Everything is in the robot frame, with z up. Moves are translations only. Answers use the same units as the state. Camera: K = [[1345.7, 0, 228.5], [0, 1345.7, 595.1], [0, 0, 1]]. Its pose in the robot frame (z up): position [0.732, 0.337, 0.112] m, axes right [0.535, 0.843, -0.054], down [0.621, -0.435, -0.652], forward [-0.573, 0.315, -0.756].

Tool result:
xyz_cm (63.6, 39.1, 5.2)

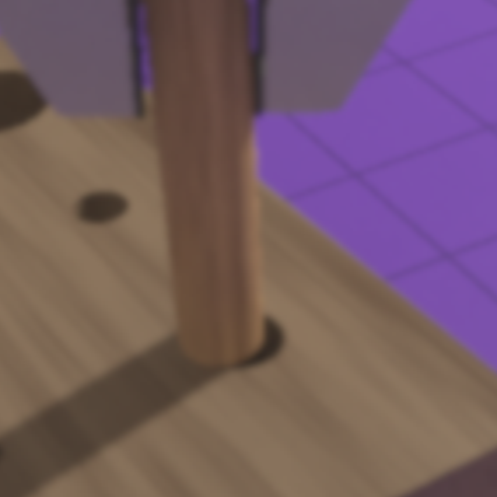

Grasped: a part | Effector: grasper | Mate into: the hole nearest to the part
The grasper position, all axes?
(63.6, 39.1, 5.2)
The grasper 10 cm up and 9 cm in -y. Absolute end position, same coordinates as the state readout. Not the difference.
(63.6, 30.1, 15.2)
